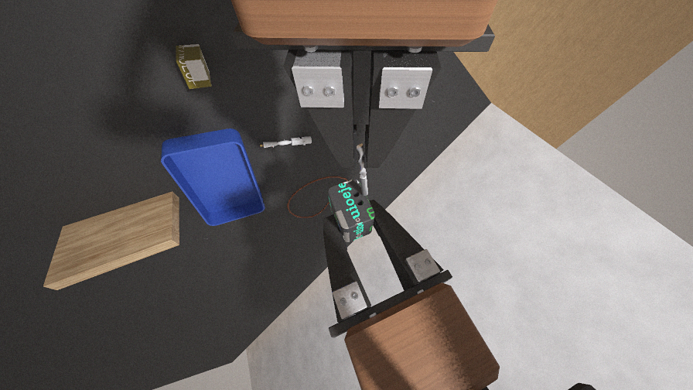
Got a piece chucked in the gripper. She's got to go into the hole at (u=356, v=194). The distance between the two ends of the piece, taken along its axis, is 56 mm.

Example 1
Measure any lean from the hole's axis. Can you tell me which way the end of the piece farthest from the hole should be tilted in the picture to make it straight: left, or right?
Right
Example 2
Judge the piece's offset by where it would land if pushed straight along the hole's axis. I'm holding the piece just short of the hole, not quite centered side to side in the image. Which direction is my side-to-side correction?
Leftward.
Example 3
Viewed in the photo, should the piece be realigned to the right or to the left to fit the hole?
Left
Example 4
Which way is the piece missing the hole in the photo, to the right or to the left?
It's missing it to the right.
